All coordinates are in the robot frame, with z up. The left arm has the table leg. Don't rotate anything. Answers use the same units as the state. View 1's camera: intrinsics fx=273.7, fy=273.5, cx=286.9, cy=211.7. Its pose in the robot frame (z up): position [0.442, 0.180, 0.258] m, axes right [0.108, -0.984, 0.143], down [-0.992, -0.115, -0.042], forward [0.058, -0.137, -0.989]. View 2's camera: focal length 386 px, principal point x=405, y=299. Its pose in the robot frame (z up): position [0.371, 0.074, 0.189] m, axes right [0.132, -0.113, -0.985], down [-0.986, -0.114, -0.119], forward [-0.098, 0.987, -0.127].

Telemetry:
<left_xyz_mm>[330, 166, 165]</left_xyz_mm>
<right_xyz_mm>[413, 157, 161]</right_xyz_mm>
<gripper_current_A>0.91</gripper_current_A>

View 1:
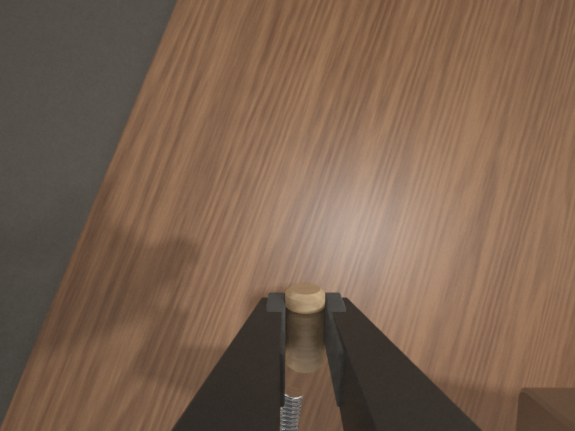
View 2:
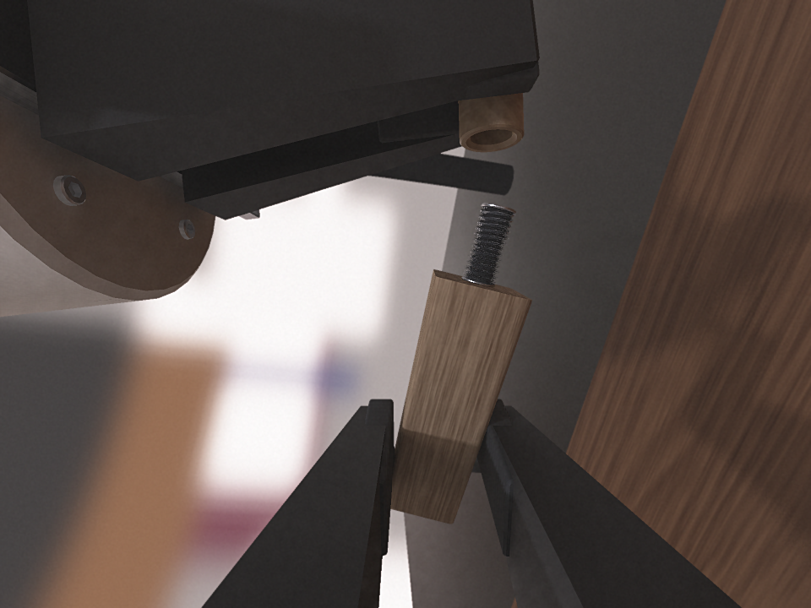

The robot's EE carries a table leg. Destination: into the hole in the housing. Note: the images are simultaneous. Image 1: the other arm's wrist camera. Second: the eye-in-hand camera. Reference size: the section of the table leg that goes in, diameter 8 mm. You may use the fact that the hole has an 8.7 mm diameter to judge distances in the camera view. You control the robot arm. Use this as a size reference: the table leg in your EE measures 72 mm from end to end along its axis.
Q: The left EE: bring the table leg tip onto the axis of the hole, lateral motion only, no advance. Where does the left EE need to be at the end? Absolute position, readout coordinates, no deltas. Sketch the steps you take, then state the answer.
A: Now at [330, 166, 165]
Move by [0, -4, 3]
x: 330 + 0 = 330
y: 166 - 4 = 162
z: 165 + 3 = 168
Answer: [330, 162, 168]

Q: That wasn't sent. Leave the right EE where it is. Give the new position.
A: [413, 157, 161]
